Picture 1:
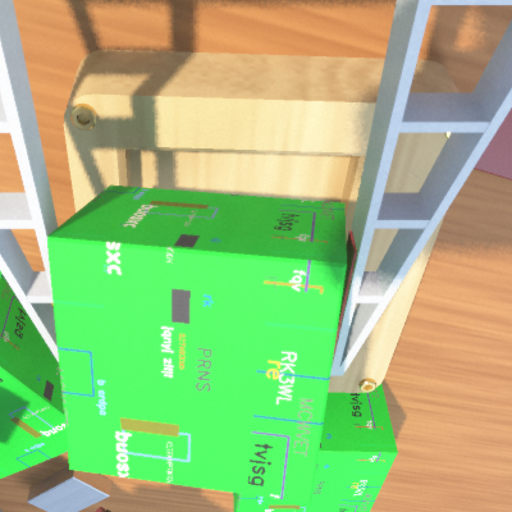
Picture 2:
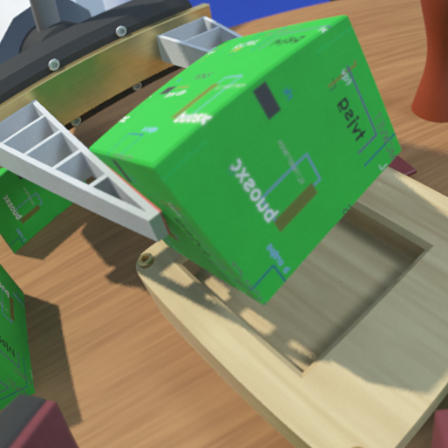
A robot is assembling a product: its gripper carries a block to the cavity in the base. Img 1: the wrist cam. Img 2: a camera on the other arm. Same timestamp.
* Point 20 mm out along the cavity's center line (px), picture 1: (237, 296)

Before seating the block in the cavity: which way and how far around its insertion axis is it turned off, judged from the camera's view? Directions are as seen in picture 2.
counterclockwise 2°
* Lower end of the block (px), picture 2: (273, 201)
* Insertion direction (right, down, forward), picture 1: [0.00, -0.75, 0.66]

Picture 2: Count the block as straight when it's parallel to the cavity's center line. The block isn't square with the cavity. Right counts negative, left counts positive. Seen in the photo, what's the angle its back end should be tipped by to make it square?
-20°
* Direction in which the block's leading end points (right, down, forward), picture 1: [0.18, -0.49, 0.85]

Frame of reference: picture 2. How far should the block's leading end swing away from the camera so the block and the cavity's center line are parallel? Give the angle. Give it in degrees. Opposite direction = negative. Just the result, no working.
8

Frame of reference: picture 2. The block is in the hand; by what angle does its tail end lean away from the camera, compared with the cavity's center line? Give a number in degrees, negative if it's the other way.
8
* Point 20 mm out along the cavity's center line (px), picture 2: (295, 211)
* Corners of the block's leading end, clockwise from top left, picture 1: (113, 186), (341, 204), (314, 403), (121, 379)
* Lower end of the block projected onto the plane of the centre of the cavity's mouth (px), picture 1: (218, 241)
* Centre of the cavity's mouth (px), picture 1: (235, 251)

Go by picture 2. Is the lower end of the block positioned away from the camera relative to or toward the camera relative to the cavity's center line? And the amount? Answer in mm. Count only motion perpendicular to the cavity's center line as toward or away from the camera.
0.3 mm toward

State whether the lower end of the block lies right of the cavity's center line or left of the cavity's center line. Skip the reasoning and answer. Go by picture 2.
Left

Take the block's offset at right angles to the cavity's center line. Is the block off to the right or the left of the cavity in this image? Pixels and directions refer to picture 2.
The left
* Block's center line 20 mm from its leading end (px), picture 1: (207, 334)
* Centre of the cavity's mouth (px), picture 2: (300, 253)
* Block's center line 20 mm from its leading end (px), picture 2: (240, 149)
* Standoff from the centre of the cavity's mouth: 26.0 mm
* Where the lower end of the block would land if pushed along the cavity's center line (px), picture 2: (283, 257)
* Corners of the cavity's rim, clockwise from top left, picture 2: (180, 260), (301, 173), (426, 246), (301, 370)
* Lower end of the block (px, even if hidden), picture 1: (220, 301)

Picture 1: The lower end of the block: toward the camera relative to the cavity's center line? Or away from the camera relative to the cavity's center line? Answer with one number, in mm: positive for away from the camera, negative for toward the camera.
-3.9

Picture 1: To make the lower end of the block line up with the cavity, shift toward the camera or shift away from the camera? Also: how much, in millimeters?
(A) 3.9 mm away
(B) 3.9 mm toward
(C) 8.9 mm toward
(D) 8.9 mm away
A

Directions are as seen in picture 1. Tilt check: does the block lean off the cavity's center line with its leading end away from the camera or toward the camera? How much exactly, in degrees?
19° away

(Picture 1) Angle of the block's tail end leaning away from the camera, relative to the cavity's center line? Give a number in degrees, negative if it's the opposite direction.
-19

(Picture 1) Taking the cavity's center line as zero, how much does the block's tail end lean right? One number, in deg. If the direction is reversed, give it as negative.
-9

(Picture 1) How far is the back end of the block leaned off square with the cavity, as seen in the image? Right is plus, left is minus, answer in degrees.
-9°

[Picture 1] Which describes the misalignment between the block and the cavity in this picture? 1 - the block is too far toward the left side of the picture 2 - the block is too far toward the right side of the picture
1

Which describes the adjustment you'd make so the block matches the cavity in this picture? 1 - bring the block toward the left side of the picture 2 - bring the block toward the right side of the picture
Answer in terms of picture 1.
2
